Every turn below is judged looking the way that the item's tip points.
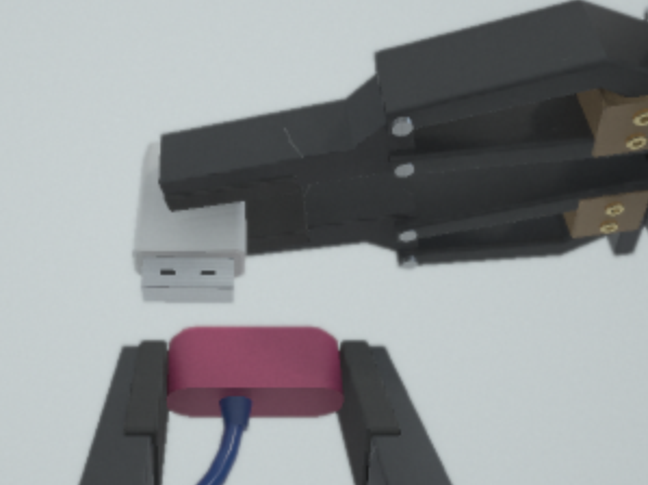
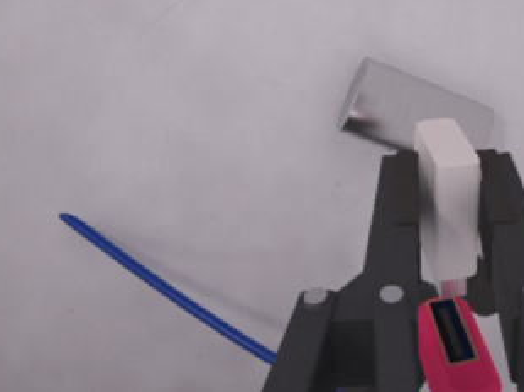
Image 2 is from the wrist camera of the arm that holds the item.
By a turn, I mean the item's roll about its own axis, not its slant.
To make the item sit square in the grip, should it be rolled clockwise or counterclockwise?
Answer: clockwise
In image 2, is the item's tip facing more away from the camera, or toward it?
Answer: away
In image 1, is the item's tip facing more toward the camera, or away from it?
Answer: toward
